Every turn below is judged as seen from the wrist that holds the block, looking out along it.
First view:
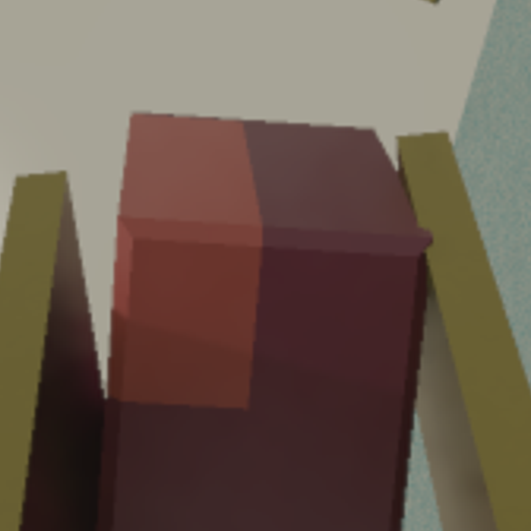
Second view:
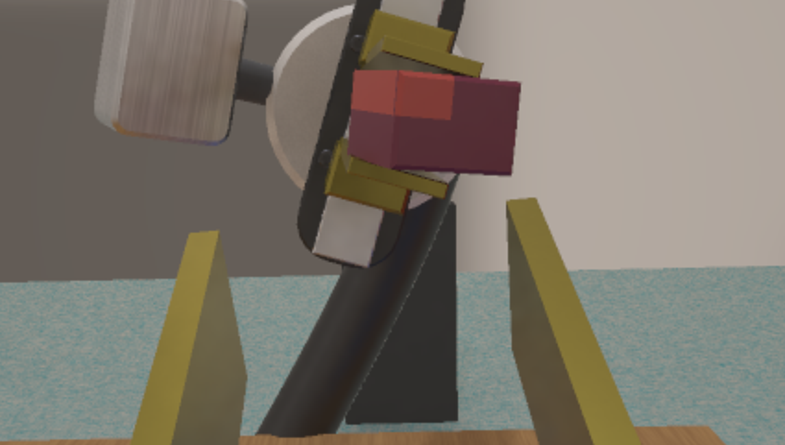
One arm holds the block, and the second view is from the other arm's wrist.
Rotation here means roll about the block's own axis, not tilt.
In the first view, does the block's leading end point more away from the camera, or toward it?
away
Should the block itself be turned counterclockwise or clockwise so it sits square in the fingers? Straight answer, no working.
counterclockwise
